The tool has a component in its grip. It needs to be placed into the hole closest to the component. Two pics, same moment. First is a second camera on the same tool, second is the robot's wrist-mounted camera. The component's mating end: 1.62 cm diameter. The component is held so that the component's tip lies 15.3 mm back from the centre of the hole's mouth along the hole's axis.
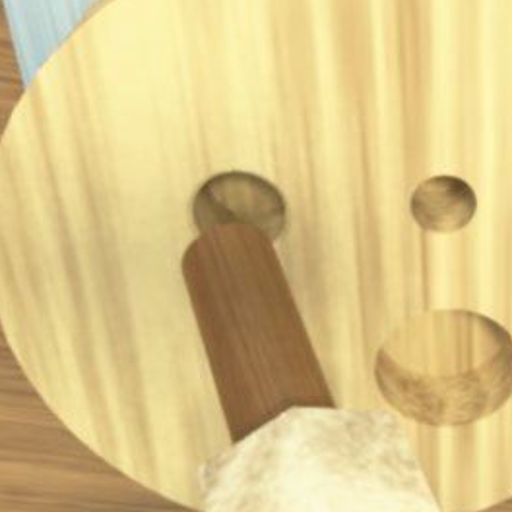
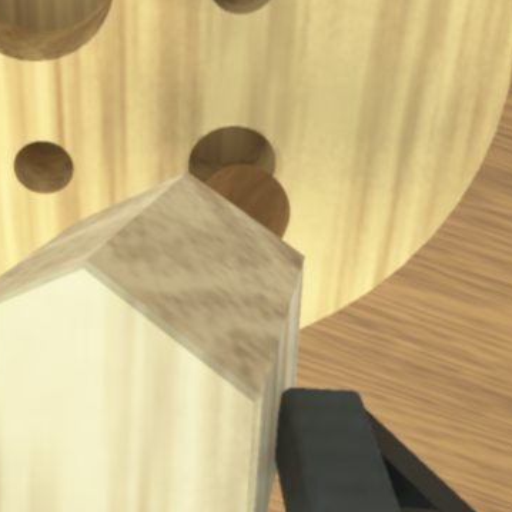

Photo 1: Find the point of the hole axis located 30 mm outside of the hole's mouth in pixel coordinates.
[217, 304]

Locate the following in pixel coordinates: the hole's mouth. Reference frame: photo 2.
[232, 167]

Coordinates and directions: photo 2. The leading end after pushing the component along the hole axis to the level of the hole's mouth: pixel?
[233, 166]

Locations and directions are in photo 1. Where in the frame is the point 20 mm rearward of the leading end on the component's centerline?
[257, 345]

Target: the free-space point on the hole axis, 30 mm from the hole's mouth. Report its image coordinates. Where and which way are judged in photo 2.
[254, 259]

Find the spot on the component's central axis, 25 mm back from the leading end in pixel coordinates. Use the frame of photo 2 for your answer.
[214, 252]

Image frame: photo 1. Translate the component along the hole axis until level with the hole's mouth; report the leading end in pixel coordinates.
[237, 217]

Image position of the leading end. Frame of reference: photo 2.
[243, 208]

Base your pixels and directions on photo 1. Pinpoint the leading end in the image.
[227, 259]

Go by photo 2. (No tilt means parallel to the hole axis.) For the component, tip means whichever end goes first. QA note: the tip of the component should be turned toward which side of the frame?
Left

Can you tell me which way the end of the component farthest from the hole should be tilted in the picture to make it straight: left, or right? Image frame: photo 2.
Right

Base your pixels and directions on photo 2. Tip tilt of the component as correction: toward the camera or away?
As correction, the tip should be tilted 20.9° toward the camera.

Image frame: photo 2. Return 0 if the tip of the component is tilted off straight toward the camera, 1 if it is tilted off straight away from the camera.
1

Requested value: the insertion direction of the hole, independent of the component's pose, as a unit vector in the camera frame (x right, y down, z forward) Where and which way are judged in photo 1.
[0.00, -0.51, 0.86]

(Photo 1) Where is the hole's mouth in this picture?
[238, 216]
